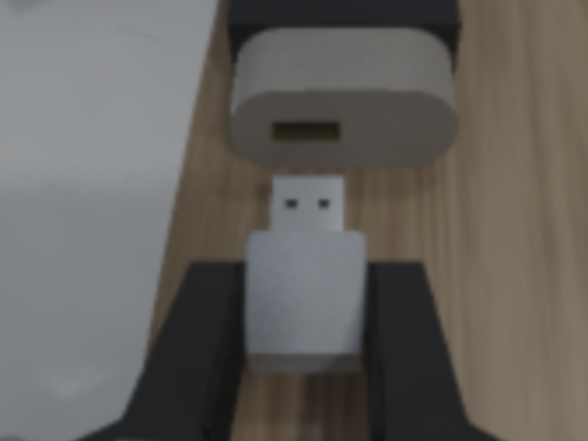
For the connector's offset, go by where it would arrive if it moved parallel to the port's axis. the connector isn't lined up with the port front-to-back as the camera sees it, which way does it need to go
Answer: back, away from the camera
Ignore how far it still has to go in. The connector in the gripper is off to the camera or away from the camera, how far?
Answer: To the camera, 1 mm.
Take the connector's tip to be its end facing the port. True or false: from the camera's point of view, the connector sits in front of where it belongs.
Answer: True
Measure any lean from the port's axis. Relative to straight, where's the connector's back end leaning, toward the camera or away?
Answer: It's leaning away from the camera.
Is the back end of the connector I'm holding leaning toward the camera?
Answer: No.
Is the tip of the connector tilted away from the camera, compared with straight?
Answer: No
